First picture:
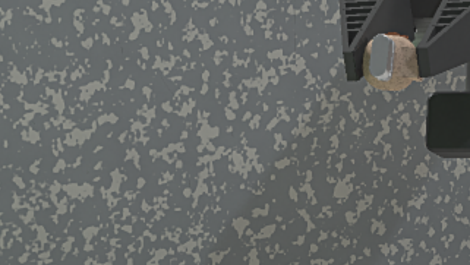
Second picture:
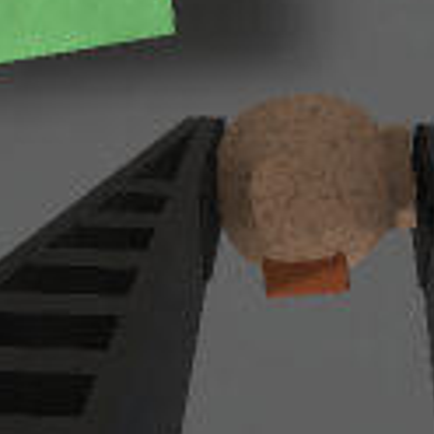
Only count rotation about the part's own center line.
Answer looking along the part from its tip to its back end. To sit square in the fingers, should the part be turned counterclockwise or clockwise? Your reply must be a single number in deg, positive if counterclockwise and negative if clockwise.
7

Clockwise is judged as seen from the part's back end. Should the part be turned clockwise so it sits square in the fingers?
Yes

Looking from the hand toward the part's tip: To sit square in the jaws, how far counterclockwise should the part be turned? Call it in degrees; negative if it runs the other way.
-7

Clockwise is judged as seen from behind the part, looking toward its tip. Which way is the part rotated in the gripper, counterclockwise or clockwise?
Counterclockwise

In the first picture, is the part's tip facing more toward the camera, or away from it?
Toward
